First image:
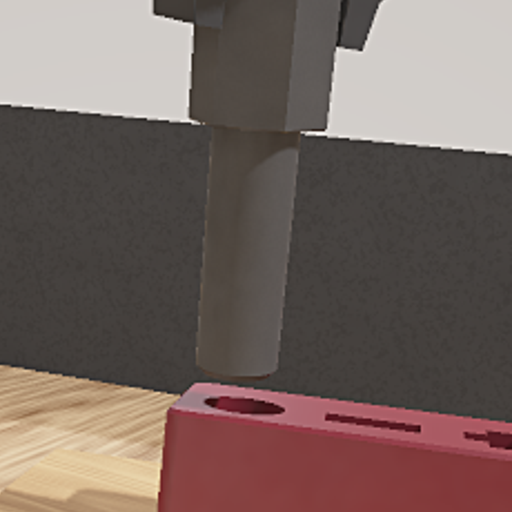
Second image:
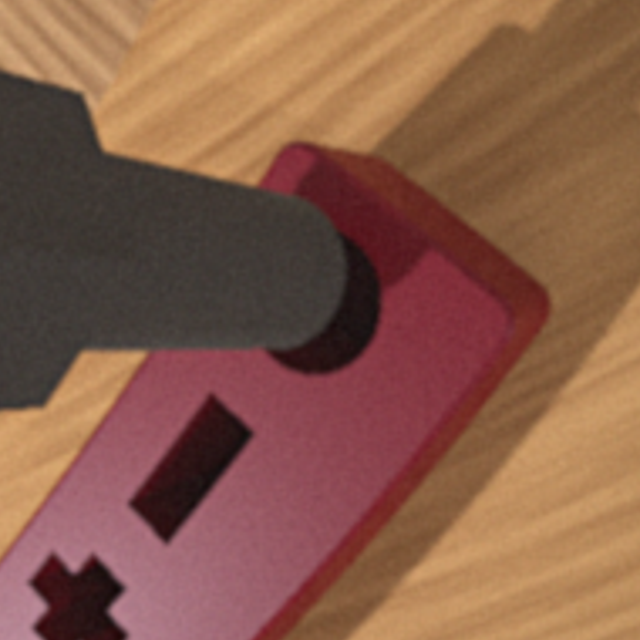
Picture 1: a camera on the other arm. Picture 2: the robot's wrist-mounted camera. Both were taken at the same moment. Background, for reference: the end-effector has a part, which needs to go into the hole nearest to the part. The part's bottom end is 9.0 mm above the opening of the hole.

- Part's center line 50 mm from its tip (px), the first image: [253, 168]
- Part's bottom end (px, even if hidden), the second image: [282, 271]
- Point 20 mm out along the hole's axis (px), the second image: [260, 309]
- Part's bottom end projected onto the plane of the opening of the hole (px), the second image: [305, 270]
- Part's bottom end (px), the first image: [235, 372]
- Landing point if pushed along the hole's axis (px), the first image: [231, 406]
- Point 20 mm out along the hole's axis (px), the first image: [253, 328]
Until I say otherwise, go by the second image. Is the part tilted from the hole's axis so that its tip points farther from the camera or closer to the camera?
Closer
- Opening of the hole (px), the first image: [244, 405]
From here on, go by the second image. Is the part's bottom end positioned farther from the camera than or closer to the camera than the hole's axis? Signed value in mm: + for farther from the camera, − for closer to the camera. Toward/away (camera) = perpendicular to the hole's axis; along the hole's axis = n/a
0.7
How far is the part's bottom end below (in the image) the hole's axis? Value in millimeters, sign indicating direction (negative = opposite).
-4.6
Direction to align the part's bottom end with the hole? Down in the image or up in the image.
Down
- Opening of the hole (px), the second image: [313, 300]
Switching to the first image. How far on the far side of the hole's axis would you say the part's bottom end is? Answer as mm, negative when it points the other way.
-3.3
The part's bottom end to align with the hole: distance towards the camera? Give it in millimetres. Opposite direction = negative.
-3.3
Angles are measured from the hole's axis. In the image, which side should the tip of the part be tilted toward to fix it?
Left
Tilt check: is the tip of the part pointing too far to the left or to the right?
right
